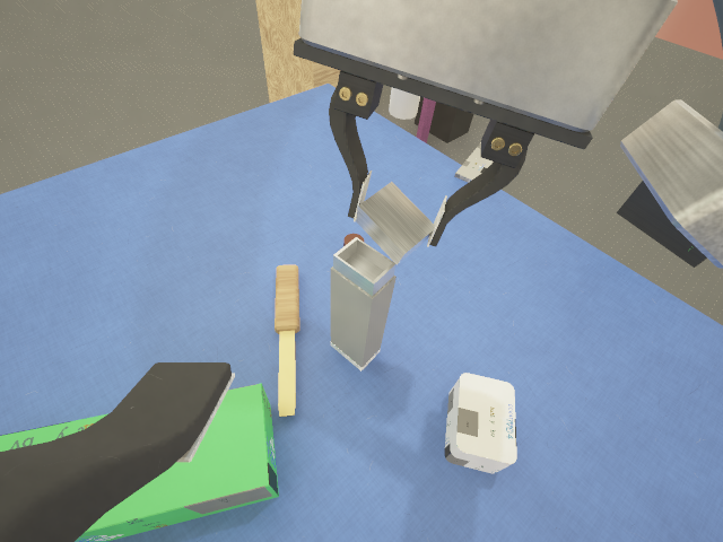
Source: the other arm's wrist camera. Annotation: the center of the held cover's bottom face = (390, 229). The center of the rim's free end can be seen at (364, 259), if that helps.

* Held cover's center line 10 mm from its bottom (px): (395, 221)
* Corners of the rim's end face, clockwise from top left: (333, 255), (356, 236), (396, 263), (374, 284)
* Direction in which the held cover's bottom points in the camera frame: [-0.17, 0.34, 0.93]
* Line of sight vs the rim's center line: 41°
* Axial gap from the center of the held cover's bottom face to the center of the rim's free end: 10.9 mm
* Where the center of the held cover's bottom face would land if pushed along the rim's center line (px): (388, 242)
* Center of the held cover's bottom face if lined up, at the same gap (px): (366, 247)
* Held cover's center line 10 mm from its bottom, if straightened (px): (393, 217)
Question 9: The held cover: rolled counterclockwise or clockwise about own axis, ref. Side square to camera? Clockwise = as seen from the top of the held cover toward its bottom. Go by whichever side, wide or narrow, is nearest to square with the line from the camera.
Clockwise
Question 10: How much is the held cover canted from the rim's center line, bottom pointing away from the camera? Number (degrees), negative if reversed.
17
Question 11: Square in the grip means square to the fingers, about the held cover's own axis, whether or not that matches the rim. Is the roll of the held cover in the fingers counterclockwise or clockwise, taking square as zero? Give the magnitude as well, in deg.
Clockwise, 28°
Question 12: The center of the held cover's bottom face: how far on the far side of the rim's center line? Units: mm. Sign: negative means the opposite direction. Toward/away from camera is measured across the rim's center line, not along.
17.0
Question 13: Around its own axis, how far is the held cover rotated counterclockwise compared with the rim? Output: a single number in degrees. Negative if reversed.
-4
